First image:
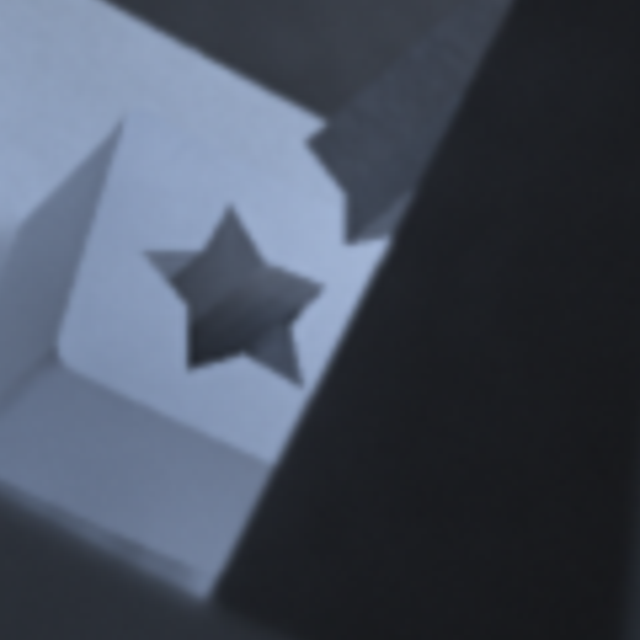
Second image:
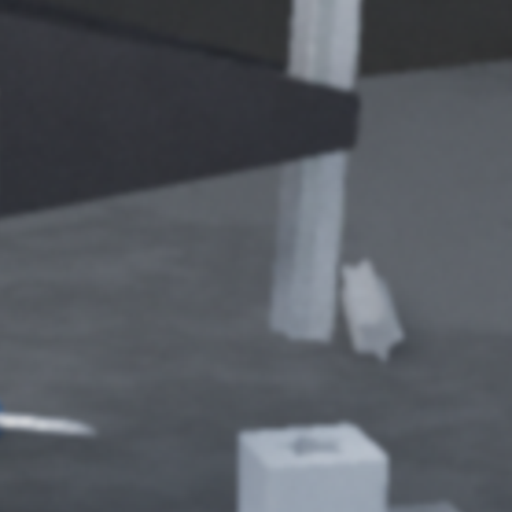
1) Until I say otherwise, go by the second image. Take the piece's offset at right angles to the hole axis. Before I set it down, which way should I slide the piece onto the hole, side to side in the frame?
Right
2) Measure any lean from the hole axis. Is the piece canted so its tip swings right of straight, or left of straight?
Left
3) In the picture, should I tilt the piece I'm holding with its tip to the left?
No
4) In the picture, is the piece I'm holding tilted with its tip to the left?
Yes
